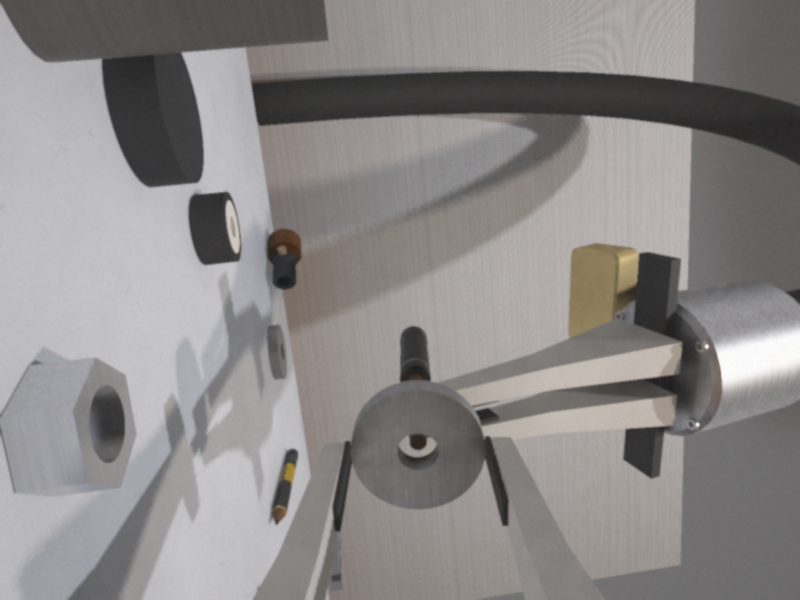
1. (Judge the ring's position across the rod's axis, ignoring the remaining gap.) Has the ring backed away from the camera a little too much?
No

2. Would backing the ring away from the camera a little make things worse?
No

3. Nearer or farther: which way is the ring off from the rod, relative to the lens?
Nearer
